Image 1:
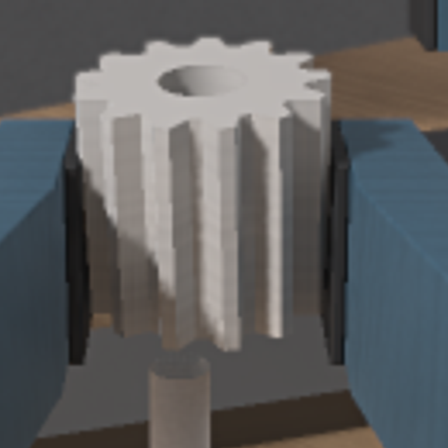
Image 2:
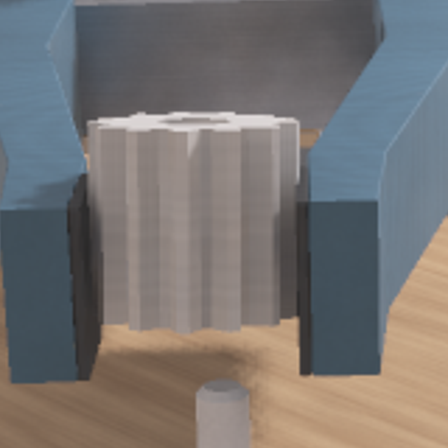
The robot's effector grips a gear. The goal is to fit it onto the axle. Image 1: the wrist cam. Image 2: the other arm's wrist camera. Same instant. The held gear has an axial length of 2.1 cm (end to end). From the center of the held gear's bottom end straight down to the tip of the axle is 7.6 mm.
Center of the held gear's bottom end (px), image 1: [208, 290]
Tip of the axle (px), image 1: [179, 358]
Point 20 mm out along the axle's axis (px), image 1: [178, 156]
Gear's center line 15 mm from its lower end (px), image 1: [203, 141]
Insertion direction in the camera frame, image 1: [0.00, 0.94, 0.33]
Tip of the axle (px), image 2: [221, 385]
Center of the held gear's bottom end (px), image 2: [195, 313]
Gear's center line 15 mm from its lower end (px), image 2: [194, 175]
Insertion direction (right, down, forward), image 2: [0.03, 0.95, 0.30]
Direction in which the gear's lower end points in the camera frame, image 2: [0.00, 0.98, 0.18]
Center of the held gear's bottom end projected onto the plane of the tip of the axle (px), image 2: [197, 380]
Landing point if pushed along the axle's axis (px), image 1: [208, 366]
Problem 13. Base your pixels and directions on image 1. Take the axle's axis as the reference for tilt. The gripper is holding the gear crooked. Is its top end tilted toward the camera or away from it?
toward
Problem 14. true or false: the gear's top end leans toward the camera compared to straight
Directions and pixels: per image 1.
true
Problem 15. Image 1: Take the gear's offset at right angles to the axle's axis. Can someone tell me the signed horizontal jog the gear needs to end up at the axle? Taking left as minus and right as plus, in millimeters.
-2.7 mm
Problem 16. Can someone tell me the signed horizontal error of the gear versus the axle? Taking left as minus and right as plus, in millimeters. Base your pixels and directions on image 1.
+2.7 mm
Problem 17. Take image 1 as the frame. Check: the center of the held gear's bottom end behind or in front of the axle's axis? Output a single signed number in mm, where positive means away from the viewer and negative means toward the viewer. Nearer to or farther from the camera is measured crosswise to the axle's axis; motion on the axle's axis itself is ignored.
-2.0
